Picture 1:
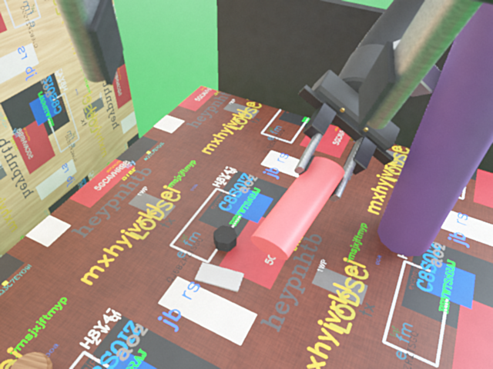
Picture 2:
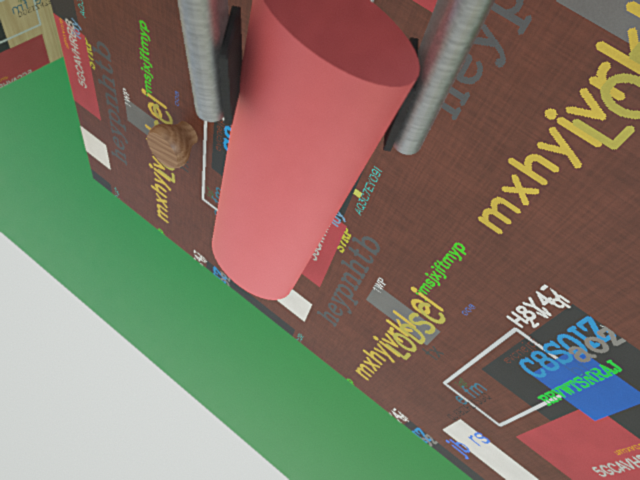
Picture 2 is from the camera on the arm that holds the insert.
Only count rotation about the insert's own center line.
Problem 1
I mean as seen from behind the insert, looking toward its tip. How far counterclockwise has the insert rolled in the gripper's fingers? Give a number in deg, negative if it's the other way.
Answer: -31.2
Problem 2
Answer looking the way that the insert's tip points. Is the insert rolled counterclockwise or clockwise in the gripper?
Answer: clockwise
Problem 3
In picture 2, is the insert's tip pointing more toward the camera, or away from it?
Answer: away
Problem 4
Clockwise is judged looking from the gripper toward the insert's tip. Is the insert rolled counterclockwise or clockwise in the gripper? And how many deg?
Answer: clockwise, 31.2°
